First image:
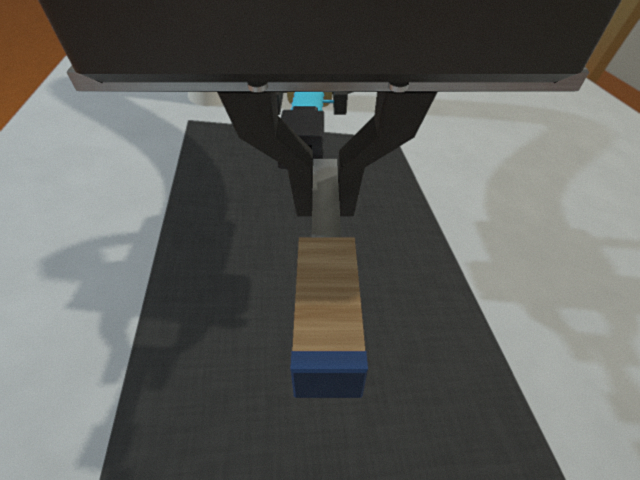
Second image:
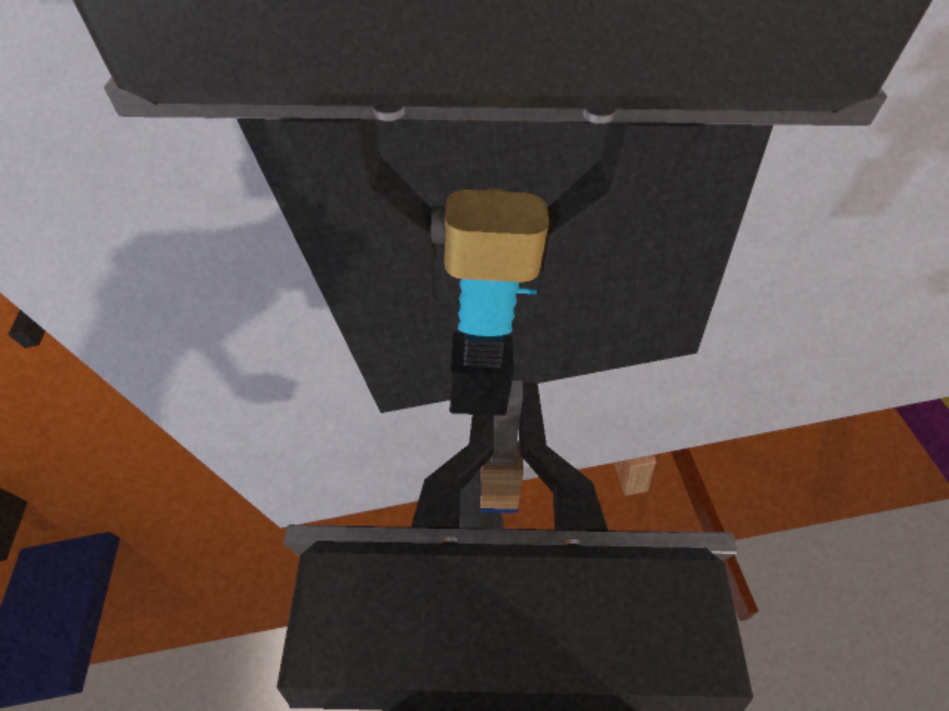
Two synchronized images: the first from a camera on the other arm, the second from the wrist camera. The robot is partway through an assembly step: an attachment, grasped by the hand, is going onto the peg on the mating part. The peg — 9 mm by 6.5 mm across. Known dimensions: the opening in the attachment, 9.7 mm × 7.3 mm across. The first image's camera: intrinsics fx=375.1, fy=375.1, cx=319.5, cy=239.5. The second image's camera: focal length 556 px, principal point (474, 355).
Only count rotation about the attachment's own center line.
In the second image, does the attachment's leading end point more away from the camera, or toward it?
Away
